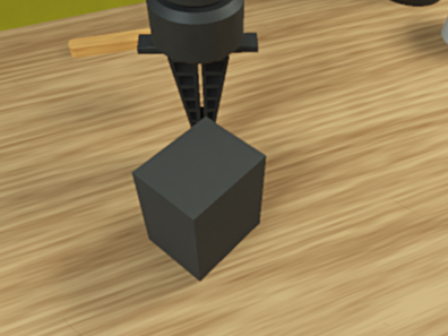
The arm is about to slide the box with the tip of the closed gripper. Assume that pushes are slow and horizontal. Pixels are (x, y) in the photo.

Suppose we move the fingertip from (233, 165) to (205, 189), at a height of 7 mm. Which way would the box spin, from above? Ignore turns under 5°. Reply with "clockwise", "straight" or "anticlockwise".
anticlockwise
